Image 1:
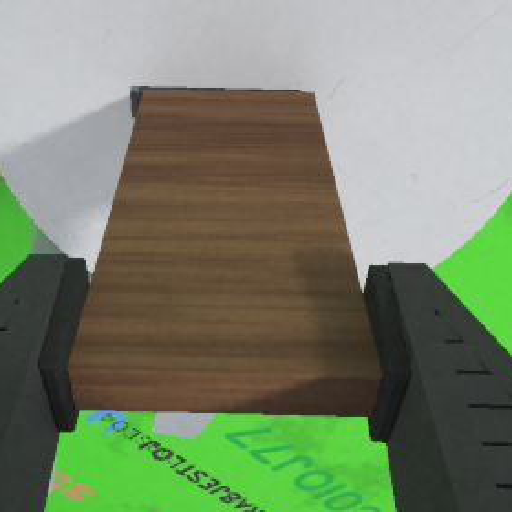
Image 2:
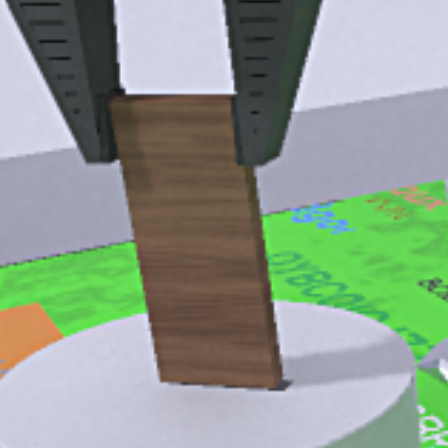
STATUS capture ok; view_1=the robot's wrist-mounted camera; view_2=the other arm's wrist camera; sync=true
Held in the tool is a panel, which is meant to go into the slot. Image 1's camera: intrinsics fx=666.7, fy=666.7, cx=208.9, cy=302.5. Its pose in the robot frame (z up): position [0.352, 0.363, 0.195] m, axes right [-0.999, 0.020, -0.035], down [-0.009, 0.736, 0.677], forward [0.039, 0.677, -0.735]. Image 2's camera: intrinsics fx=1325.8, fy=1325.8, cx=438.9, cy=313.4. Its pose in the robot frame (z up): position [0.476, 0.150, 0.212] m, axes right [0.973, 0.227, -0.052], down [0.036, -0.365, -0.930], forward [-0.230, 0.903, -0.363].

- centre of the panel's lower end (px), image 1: (228, 106)
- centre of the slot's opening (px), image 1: (214, 104)
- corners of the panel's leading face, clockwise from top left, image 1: (143, 88), (313, 91), (310, 122), (145, 119)
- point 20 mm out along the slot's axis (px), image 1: (210, 163)
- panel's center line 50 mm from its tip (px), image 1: (225, 277)
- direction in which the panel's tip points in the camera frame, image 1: [0.03, -0.63, 0.78]
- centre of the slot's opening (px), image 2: (230, 382)
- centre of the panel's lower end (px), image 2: (221, 379)
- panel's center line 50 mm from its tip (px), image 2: (189, 180)
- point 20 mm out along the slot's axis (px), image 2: (221, 303)
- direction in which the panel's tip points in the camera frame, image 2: [0.07, 0.91, 0.42]
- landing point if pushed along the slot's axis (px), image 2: (221, 381)
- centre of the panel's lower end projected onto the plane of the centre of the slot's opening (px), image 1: (228, 104)
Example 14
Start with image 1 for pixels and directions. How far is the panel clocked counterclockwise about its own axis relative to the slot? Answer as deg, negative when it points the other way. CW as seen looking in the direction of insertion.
0
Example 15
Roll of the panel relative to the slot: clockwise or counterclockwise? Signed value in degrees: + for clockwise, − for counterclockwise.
0
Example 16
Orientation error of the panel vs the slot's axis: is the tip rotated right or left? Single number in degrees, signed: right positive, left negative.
0
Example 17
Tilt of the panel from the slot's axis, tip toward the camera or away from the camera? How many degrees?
away, 4 degrees
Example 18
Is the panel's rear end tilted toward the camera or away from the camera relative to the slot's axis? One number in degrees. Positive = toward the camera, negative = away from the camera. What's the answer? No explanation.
4
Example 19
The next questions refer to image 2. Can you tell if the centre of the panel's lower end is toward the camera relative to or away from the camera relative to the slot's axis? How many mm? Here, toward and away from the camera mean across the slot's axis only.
away, 1.1 mm
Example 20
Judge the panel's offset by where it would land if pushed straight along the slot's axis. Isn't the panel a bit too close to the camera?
No
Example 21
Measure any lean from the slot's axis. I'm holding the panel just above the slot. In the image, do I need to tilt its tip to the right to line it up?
No
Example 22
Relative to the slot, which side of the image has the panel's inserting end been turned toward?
Right
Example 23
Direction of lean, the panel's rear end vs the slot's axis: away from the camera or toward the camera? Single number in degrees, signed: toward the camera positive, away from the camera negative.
3
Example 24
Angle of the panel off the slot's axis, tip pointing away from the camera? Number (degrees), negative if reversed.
3
